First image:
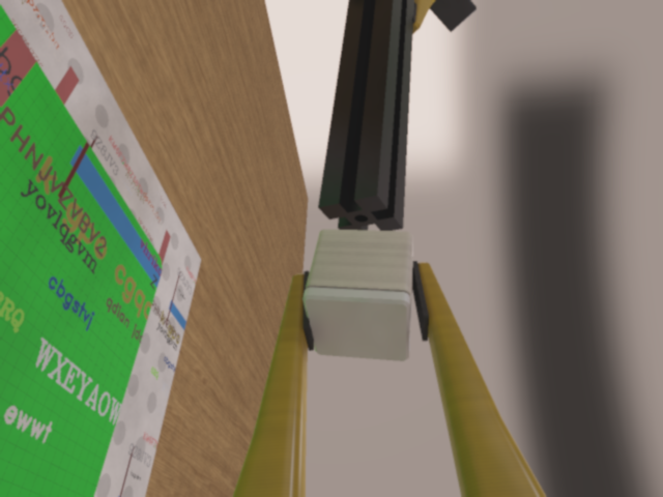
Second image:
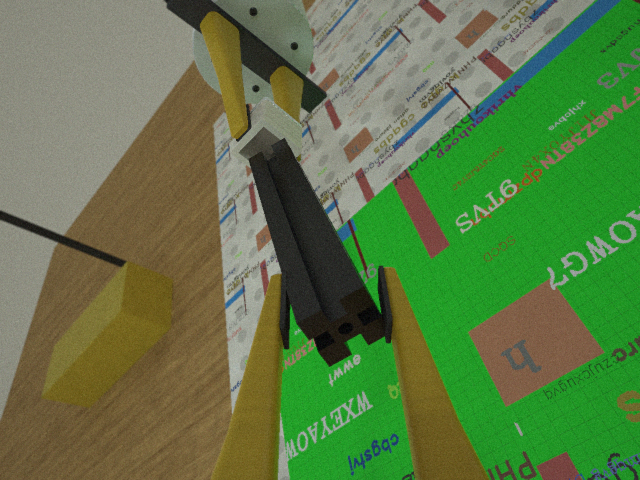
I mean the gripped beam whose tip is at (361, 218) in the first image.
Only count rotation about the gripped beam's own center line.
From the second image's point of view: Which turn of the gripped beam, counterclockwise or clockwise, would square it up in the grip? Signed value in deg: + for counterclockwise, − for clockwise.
-23
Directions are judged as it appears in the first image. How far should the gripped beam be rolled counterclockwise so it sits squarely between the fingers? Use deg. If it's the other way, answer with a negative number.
23
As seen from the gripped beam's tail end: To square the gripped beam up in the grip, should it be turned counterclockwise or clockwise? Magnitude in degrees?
Clockwise, 23°
